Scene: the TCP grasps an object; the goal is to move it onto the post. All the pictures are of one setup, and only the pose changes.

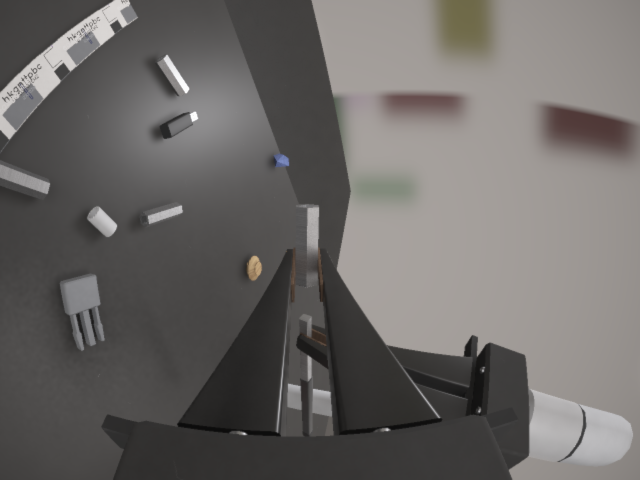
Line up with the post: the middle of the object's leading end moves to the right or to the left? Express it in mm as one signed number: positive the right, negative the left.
-1
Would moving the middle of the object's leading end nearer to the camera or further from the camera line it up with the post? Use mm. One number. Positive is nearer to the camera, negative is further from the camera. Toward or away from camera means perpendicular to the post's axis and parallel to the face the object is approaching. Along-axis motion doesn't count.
-3

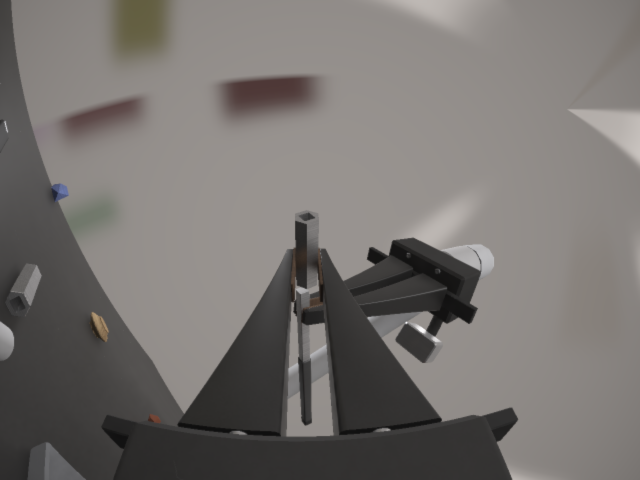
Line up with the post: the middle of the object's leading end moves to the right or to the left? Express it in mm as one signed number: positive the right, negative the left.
-3
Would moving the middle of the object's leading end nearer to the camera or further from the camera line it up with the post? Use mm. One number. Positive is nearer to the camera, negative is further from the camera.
-1

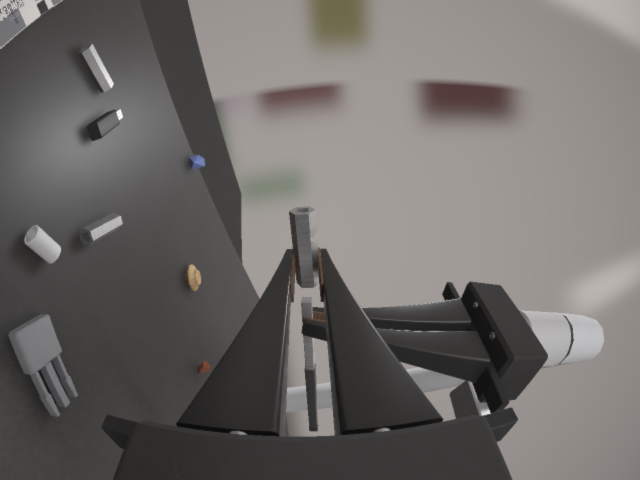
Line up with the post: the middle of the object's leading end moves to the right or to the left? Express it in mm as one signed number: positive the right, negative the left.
-2
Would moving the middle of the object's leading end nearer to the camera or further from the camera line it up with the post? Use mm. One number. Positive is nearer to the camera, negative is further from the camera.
2

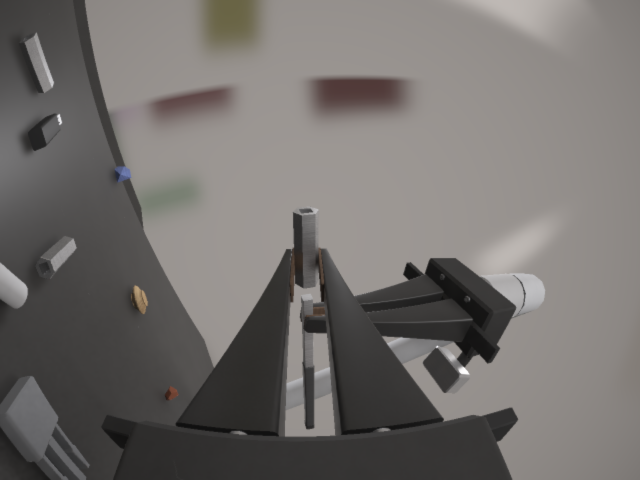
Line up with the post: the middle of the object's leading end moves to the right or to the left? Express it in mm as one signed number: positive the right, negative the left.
0
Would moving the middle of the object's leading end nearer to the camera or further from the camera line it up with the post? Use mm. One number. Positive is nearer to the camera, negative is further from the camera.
0
